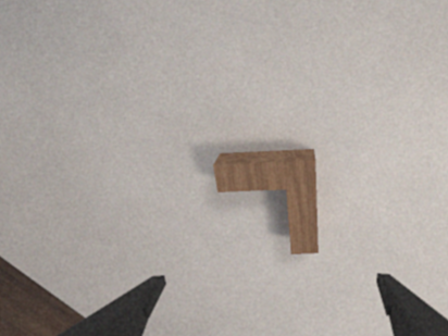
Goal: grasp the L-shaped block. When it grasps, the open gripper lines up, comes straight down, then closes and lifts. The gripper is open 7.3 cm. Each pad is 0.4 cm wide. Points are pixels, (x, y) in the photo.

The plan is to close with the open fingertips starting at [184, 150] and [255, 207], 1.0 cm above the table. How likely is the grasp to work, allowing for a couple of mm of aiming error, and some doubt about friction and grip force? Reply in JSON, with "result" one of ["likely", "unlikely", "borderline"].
{"result": "unlikely"}
